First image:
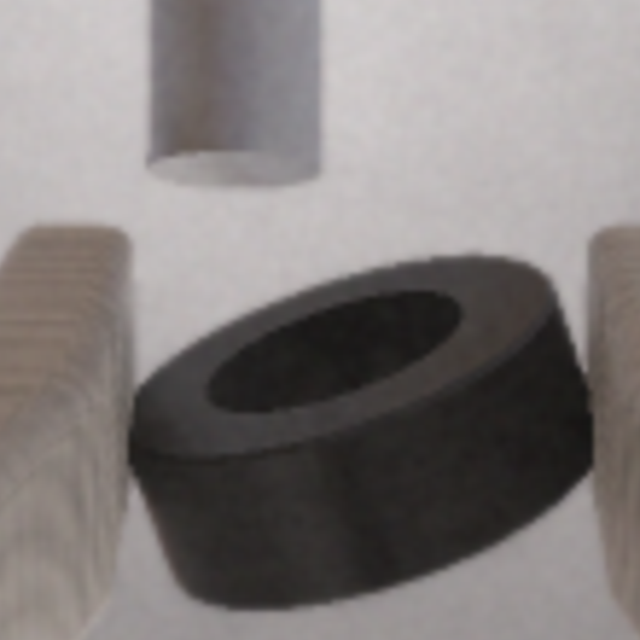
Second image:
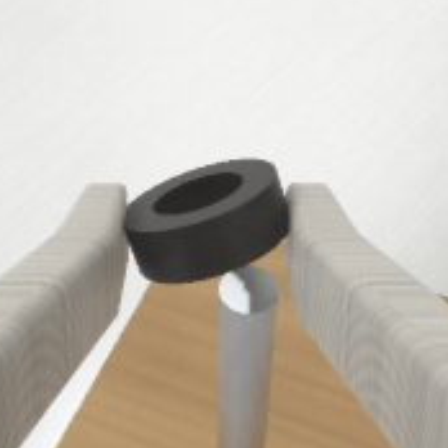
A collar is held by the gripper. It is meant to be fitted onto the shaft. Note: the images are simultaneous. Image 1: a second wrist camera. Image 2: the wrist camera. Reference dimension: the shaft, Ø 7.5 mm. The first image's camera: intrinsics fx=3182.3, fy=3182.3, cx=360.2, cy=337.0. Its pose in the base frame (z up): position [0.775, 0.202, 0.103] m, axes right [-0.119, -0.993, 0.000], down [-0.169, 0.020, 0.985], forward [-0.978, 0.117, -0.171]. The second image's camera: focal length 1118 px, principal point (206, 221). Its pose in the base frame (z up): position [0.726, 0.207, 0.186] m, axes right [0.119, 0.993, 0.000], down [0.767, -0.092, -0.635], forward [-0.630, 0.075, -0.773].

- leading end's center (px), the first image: (333, 350)
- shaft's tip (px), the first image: (235, 171)
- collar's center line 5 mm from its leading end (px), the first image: (370, 455)
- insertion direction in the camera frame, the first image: [0.00, -0.99, 0.17]
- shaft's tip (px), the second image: (248, 289)
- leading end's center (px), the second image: (216, 245)
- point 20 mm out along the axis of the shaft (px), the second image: (254, 183)
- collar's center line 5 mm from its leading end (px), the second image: (203, 208)
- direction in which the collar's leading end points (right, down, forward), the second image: [0.31, 0.89, 0.34]
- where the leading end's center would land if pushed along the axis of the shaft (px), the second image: (215, 282)
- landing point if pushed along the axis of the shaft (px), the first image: (333, 177)
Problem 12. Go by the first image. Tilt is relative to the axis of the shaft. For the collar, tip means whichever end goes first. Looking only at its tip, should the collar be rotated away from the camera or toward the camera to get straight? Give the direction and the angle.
Away from the camera, 29.2°
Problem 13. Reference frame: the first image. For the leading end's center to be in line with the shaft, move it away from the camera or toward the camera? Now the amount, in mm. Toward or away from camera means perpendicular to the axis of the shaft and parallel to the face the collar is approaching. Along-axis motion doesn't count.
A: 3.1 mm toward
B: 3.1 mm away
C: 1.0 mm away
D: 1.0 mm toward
D
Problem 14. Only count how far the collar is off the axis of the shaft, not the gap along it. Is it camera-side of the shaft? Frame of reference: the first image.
No.
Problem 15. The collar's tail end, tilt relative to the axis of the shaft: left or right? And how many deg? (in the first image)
right, 18.8°
